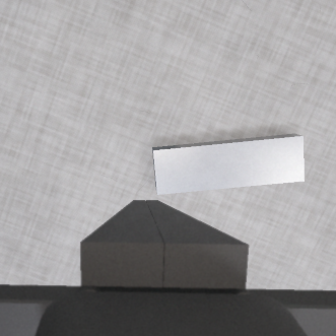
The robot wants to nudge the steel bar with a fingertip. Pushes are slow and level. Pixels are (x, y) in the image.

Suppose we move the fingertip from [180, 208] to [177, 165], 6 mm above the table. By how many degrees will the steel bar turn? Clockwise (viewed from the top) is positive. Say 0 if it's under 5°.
23

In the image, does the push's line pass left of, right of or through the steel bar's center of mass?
Left of it

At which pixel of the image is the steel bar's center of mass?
[226, 163]
